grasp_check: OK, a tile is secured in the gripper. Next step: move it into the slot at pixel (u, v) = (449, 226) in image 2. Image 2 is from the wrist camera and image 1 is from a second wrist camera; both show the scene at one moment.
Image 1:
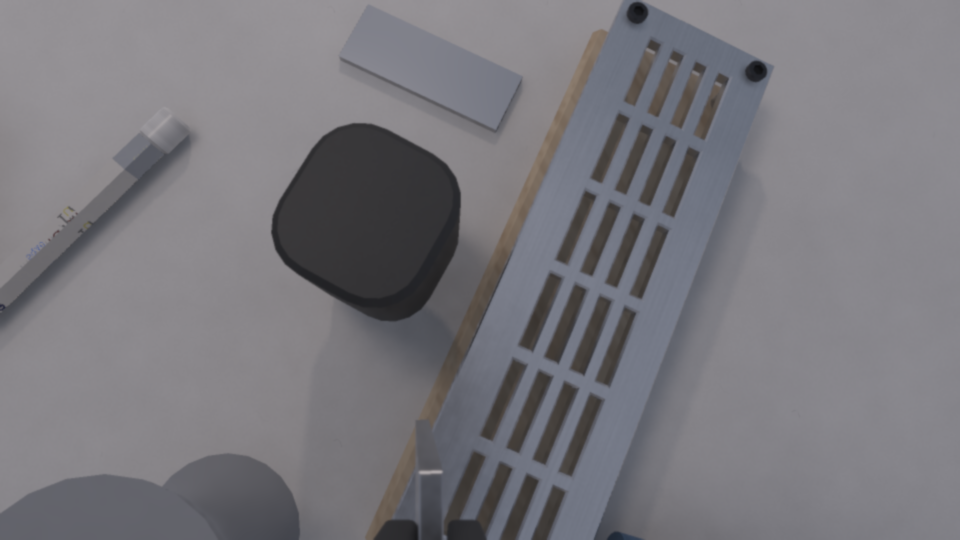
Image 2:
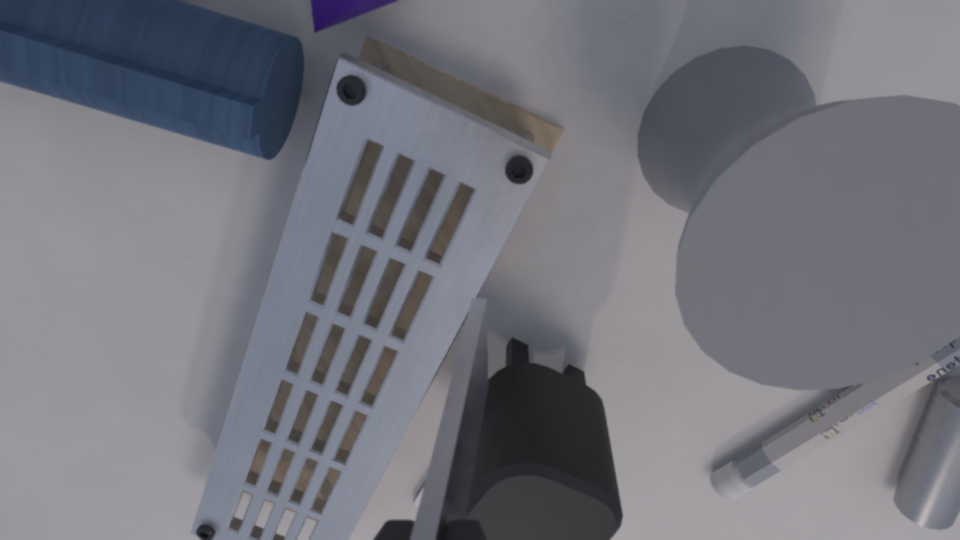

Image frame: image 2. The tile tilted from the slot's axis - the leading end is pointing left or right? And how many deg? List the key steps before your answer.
Leading end at (480, 342)
30 mm back along its center line: (459, 445)
If it were straight, that would be at (459, 445)
The difference has a component of 0.4 px right
At about 5.91 px/mm, that's 0.4 / 5.91 = 0.1 mm
Its rear end leans asin(0.1 / 30) = 0° that way
Answer: 0°

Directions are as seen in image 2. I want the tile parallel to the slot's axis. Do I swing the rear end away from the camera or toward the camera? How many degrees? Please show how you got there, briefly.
Leading end at (480, 342)
30 mm back along its center line: (459, 445)
If it were straight, that would be at (459, 445)
The difference has a component of 0.0 px away from the camera
At about 4.34 px/mm, that's 0.0 / 4.34 = 0.0 mm
Its rear end leans asin(0.0 / 30) = 0° that way
Answer: 0°

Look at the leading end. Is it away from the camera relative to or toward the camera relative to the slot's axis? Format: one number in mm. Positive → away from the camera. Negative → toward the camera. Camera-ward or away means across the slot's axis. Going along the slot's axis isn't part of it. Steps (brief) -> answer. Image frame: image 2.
Image 2: leading end at (480, 342), slot at (449, 226)
Image 1: leading end at (422, 471), slot at (462, 494)
Let g be the gap along the axis, d the offset away from image 2's camera, and s the offset to the right in image 2
s ≈ 14.6 mm
In image 2 it looks 20.3 mm out along the axis: 0.44 g + 0.89 d - 0.1 s = 20.3
In image 1 it looks -7.9 mm out along the axis: 0.23 g - 0.78 d - 0.59 s = -7.9
Solving: g = 32.1 mm, d = 8.6 mm
Answer: 8.6

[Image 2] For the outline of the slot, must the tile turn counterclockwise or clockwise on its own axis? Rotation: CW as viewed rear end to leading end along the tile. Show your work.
Across its leading end, its midline runs from (473, 342) to (487, 343)
Matched to the slot, that would run from (474, 339) to (487, 345)
So it's rolled about 25° counterclockwise
Answer: Clockwise

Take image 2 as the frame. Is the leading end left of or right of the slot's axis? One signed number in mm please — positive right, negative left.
14.6

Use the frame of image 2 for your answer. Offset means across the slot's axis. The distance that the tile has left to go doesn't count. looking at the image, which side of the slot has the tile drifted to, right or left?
right

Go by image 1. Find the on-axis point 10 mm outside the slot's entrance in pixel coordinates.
(466, 503)

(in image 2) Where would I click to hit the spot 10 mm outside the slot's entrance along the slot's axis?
(442, 243)

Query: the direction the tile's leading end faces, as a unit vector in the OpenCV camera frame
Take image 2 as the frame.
[0.12, -0.47, 0.88]

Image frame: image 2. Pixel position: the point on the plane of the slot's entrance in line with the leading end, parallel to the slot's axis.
(495, 271)

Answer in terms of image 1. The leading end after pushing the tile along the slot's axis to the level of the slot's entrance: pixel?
(419, 449)

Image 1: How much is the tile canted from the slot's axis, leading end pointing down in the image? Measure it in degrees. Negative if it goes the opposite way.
0

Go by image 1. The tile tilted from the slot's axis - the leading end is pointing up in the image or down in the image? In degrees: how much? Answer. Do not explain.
0°
